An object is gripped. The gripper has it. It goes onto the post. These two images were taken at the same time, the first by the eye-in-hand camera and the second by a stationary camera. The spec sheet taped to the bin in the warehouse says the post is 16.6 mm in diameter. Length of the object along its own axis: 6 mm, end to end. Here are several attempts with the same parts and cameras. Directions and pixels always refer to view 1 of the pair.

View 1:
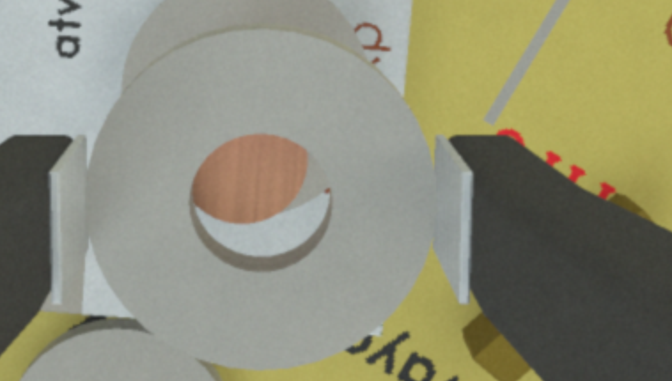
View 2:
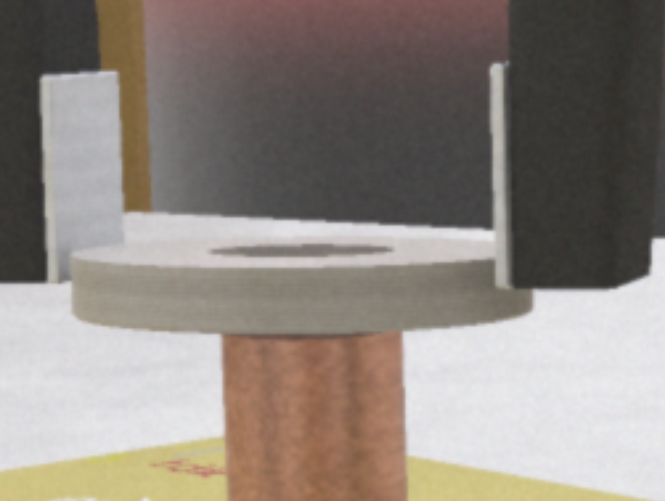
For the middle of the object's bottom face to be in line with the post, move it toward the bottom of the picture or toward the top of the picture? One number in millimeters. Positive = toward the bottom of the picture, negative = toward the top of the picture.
-3.6
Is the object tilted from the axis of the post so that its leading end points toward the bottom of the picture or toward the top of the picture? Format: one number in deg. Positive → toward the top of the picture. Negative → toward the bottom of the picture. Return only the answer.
2.1

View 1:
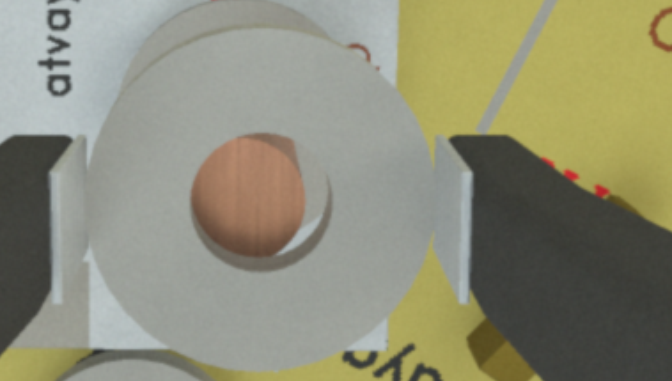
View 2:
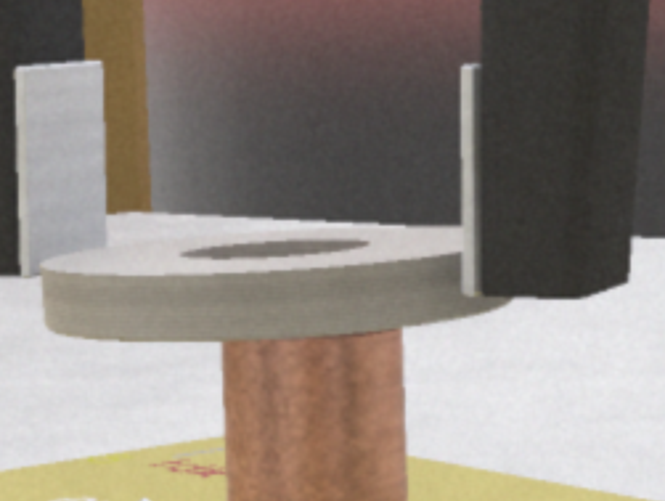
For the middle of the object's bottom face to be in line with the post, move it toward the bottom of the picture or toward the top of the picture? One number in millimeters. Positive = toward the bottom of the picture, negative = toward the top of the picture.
1.8
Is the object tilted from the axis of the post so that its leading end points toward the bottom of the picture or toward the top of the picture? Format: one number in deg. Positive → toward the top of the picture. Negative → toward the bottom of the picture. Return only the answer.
0.0

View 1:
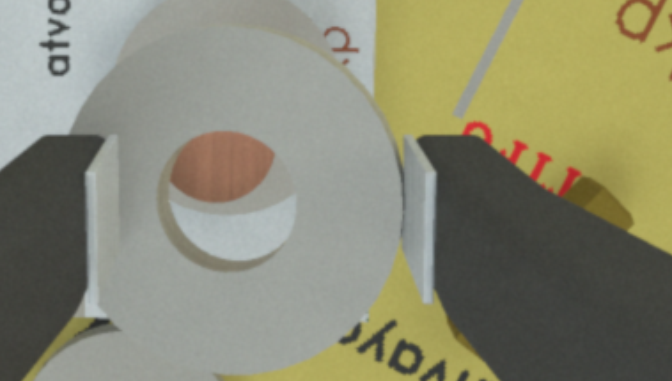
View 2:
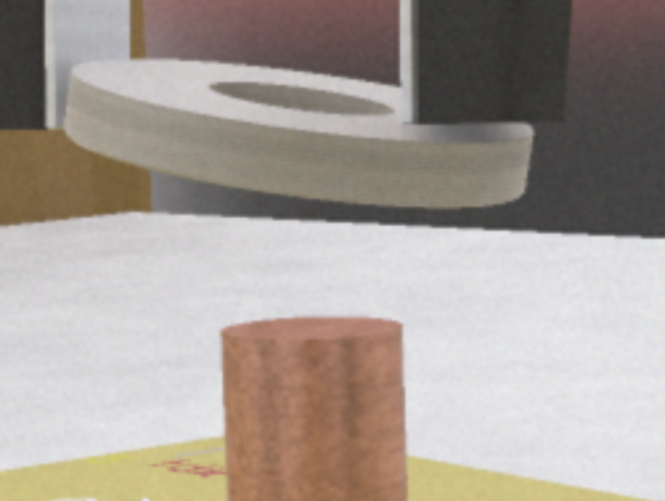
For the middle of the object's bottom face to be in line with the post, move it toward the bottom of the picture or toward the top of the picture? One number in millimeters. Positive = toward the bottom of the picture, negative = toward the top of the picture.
-3.7
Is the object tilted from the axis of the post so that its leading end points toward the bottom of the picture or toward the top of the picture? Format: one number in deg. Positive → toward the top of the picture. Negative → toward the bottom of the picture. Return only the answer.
-0.2

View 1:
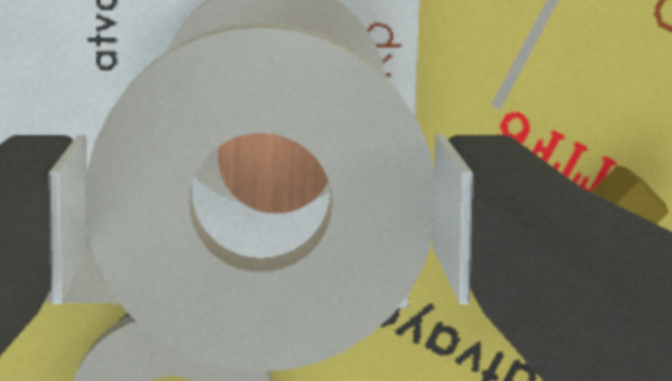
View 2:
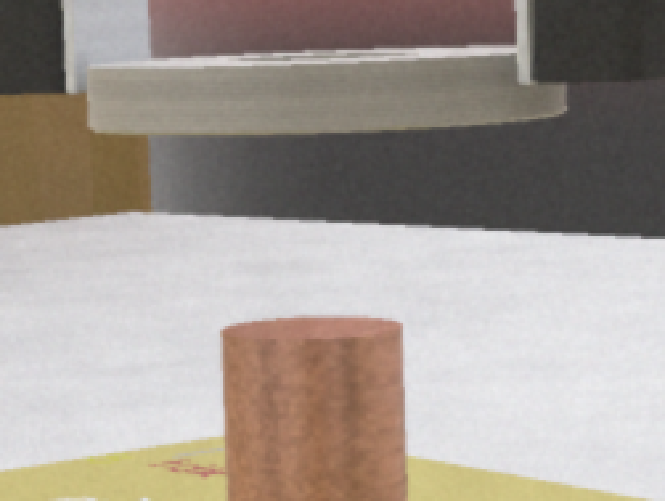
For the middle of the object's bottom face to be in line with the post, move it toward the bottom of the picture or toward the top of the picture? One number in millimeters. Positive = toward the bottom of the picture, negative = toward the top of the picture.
0.0
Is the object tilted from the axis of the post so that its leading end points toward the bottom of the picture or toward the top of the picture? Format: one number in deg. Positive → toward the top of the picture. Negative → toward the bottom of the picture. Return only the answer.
0.0
